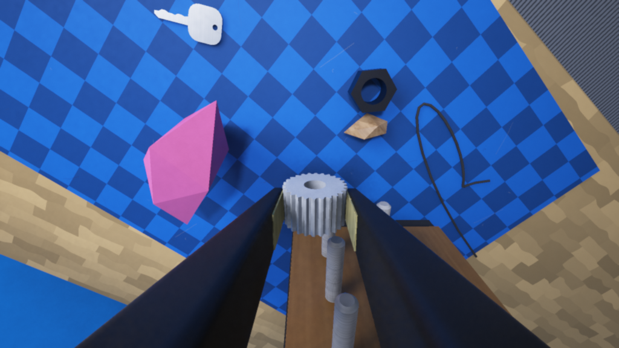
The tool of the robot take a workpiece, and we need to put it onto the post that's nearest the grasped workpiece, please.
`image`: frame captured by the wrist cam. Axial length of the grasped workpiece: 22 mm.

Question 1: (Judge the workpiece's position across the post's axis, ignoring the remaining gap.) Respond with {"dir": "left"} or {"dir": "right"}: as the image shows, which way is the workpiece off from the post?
{"dir": "left"}
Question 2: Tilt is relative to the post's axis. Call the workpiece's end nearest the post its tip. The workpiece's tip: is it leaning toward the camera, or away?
toward
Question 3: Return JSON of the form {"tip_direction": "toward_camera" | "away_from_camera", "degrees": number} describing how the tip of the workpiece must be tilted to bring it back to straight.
{"tip_direction": "away_from_camera", "degrees": 2.8}
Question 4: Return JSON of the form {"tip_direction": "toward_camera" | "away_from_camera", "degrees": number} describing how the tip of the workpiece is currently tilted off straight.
{"tip_direction": "toward_camera", "degrees": 2.8}
